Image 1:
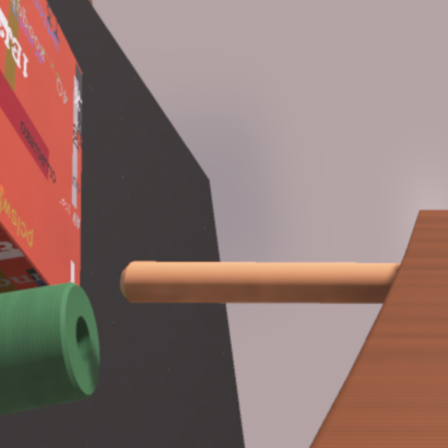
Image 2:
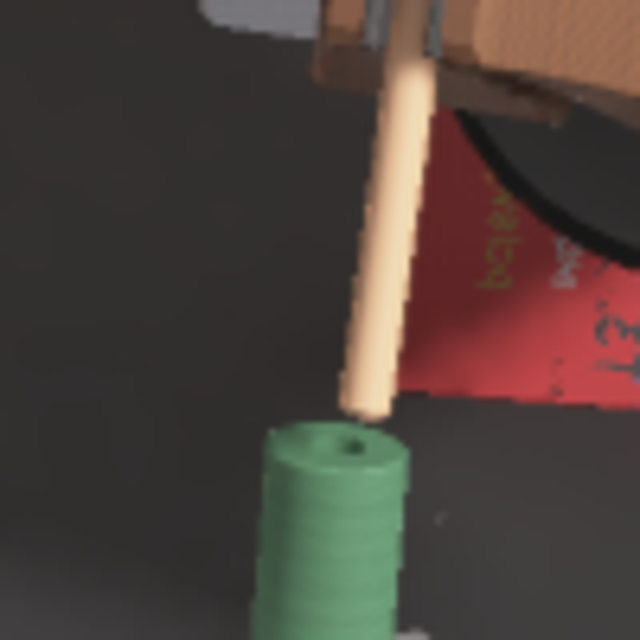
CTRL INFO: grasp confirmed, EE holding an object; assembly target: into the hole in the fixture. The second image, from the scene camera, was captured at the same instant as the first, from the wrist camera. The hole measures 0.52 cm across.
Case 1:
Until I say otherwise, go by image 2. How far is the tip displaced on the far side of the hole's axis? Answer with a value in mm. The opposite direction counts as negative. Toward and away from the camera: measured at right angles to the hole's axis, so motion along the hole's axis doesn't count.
-5.2
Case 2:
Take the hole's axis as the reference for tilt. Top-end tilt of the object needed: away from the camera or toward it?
The top end needs tilting 14° toward the camera.
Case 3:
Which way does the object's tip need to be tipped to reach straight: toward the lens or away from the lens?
Away from the lens, by 14°.
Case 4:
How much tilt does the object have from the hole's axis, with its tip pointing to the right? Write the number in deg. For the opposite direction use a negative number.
-3
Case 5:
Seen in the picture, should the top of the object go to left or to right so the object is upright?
left
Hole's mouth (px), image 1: (83, 339)
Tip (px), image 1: (125, 282)
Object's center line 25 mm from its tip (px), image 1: (346, 283)
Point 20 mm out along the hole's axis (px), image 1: (268, 306)
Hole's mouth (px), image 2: (337, 445)
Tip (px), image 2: (363, 416)
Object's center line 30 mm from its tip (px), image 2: (408, 89)
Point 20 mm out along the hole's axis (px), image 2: (353, 239)
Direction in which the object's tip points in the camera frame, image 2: [-0.13, 0.99, 0.03]
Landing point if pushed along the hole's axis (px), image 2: (359, 467)
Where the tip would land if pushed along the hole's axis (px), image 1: (79, 289)
